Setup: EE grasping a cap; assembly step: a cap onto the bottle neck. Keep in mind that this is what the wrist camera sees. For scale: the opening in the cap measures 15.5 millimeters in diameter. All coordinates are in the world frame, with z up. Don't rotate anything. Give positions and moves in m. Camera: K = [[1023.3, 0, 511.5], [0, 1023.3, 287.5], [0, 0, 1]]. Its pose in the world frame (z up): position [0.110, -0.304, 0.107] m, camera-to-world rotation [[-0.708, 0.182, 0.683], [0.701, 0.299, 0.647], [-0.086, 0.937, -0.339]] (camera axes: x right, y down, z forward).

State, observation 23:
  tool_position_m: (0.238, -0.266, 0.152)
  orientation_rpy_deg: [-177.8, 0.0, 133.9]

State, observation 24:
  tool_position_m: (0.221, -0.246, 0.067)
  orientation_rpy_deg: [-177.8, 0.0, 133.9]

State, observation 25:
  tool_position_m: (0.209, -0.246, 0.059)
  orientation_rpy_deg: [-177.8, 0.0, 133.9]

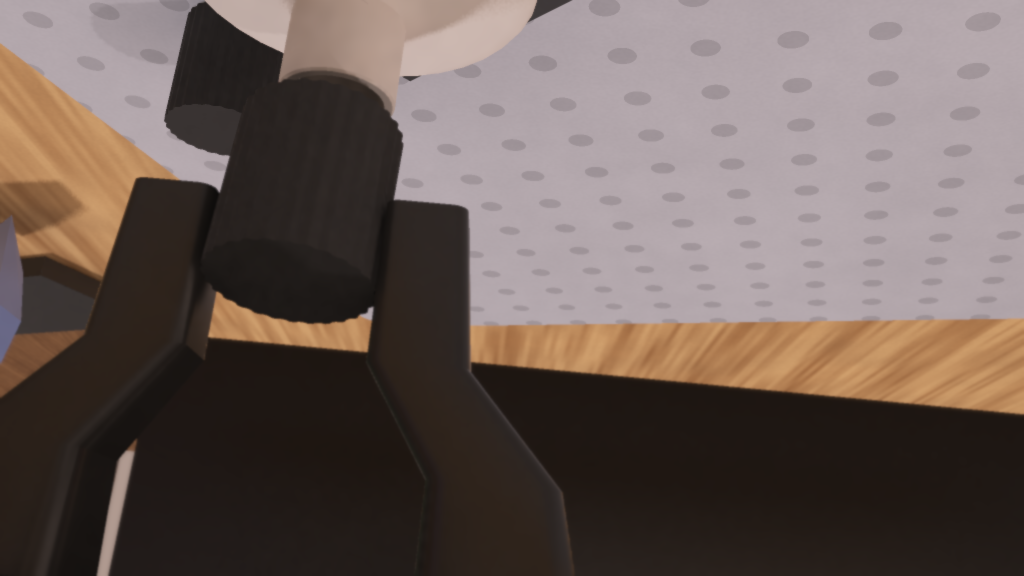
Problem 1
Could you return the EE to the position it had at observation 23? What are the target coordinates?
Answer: (0.238, -0.266, 0.152)
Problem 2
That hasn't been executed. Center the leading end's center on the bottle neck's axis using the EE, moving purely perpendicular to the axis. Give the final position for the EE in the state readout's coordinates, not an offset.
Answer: (0.208, -0.245, 0.059)
